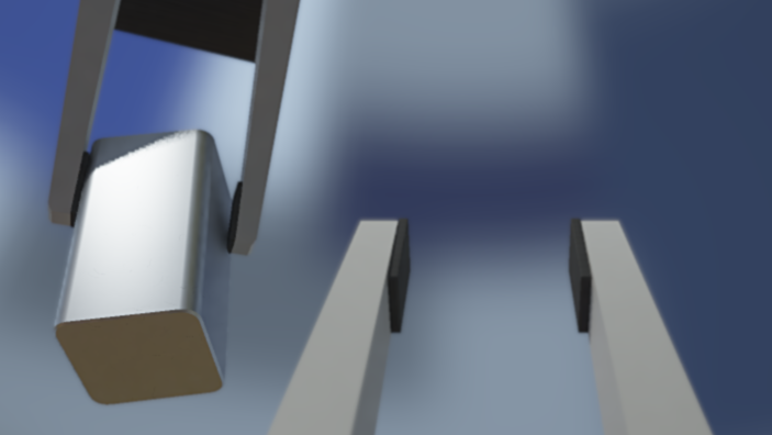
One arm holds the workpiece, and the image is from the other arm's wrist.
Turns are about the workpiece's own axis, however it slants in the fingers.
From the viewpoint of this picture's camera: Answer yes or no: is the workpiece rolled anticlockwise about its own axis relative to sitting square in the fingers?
Yes
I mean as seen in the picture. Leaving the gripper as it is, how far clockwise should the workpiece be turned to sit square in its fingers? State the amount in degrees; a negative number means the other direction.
21.2
